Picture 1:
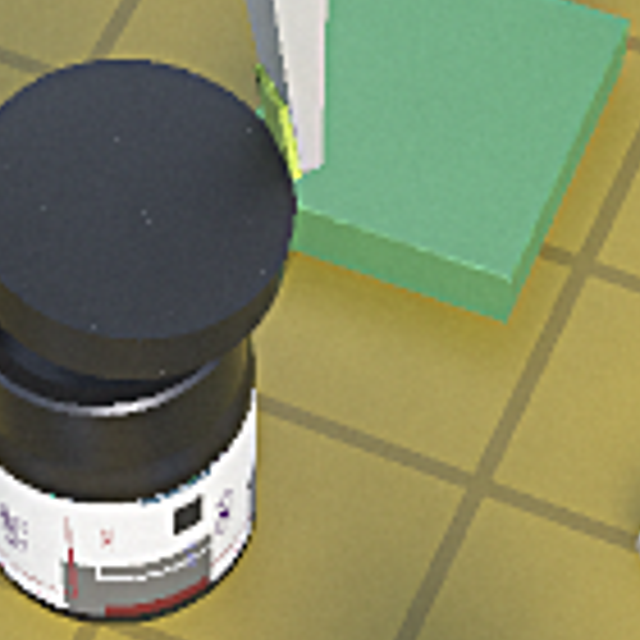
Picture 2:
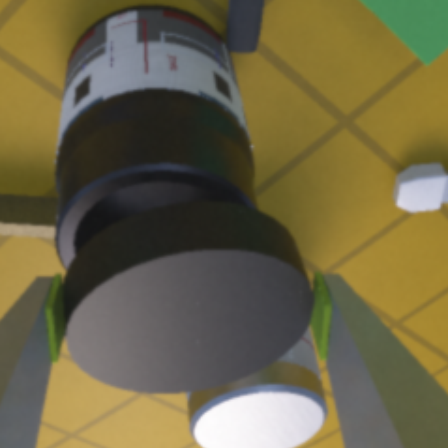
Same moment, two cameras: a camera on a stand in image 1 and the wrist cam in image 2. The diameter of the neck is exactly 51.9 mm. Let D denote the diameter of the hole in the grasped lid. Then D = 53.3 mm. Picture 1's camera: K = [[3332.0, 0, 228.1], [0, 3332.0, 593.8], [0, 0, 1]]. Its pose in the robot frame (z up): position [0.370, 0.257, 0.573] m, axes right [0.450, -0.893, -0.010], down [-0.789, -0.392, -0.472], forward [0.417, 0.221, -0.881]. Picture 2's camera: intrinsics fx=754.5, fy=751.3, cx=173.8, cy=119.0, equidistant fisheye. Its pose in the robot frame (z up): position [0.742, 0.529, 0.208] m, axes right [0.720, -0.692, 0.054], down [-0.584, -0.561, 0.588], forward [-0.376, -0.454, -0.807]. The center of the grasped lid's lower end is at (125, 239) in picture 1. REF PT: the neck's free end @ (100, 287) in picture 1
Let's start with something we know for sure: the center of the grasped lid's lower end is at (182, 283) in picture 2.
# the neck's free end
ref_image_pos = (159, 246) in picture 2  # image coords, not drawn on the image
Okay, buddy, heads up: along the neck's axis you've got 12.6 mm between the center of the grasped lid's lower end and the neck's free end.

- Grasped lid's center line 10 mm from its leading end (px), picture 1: (129, 208)
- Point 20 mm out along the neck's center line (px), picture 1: (95, 223)
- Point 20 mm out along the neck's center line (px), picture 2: (162, 307)
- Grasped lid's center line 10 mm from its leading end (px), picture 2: (189, 317)
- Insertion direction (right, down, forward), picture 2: [-0.05, -0.59, 0.81]
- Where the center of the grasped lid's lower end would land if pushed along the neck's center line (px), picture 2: (179, 245)
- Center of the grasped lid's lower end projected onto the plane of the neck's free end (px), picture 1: (128, 279)
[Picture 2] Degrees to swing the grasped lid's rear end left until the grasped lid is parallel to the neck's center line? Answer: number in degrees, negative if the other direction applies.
5.4
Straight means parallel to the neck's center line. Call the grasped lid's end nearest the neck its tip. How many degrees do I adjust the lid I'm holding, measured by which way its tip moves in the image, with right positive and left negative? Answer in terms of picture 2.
5.4°
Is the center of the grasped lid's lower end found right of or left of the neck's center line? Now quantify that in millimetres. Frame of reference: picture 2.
Right, 5 mm
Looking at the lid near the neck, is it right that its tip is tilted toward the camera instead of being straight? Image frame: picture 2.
Yes
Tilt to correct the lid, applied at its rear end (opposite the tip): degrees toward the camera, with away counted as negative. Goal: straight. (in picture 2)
4.1°
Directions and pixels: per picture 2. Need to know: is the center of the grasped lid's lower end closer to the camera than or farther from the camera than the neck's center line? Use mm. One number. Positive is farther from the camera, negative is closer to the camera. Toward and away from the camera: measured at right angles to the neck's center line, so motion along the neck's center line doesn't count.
0
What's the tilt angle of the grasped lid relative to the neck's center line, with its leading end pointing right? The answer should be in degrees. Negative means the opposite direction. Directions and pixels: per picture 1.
-6.3
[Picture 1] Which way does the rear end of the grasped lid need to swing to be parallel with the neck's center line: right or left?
Left
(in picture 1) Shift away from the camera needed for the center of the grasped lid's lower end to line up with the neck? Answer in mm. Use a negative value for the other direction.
-1
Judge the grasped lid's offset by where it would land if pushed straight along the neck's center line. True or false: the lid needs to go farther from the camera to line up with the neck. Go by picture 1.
False
